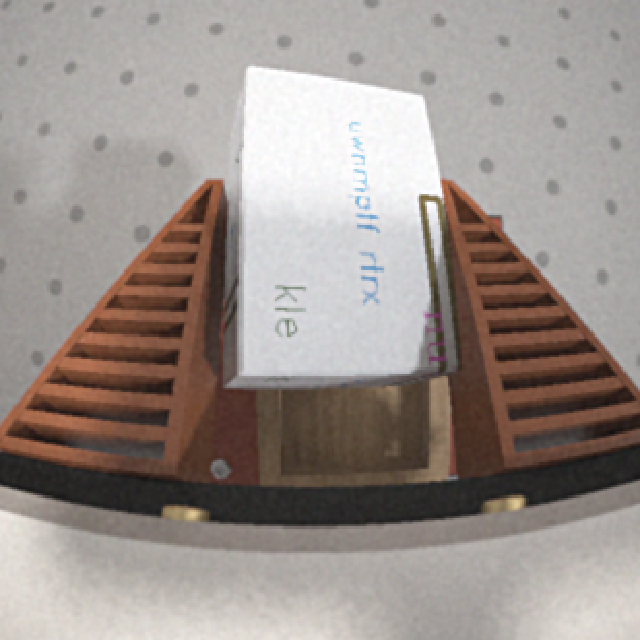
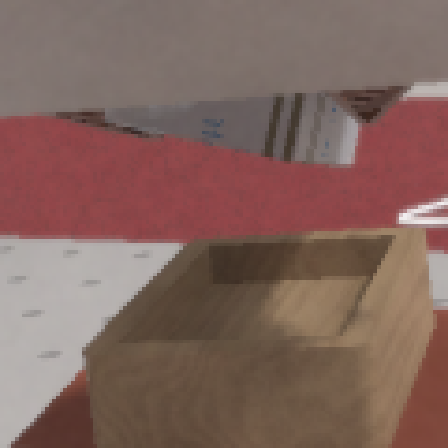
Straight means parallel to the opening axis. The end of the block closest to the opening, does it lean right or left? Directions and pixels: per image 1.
It leans left.
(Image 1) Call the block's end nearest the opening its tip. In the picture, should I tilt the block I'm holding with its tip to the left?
No
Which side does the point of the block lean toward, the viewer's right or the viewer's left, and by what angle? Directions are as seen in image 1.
The viewer's left, 16°
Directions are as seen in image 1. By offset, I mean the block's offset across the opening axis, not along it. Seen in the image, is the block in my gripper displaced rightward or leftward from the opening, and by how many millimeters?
Leftward, 10.4 mm
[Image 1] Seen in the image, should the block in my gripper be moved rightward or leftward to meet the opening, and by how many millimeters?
Rightward, 10.4 mm
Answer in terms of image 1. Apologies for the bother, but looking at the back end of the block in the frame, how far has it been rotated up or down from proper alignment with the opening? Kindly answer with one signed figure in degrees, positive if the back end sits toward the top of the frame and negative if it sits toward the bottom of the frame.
+15°
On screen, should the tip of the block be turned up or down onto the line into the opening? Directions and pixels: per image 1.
up
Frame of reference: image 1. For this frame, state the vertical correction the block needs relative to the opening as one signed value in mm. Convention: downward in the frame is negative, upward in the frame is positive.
-25.5 mm
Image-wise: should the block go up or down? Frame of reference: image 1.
Down
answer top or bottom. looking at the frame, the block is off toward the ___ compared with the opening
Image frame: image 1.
top
